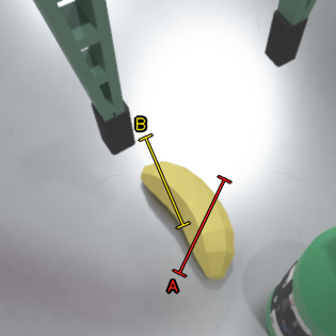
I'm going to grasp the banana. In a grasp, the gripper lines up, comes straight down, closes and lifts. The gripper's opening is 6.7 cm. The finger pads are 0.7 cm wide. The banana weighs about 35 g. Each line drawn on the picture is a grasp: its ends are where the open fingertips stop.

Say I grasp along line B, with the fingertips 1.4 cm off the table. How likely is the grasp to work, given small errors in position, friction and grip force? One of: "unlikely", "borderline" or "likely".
unlikely
